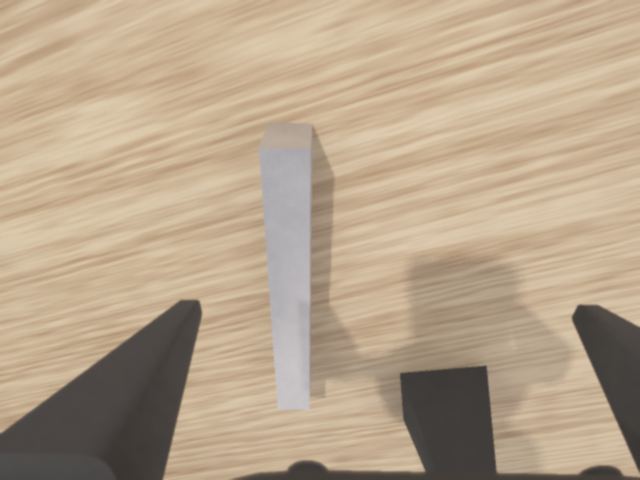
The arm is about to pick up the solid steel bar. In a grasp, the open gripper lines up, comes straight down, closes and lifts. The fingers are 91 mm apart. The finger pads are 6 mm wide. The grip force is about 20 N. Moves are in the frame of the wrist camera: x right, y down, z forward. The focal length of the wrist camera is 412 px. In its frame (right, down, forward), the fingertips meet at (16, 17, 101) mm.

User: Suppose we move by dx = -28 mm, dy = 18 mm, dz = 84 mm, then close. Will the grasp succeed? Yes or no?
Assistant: No

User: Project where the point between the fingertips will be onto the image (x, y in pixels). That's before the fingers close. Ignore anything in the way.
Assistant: (292, 316)

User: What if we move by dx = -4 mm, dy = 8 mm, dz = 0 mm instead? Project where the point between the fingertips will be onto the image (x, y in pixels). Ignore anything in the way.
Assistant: (371, 342)

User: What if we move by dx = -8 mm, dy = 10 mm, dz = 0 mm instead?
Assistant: (352, 348)
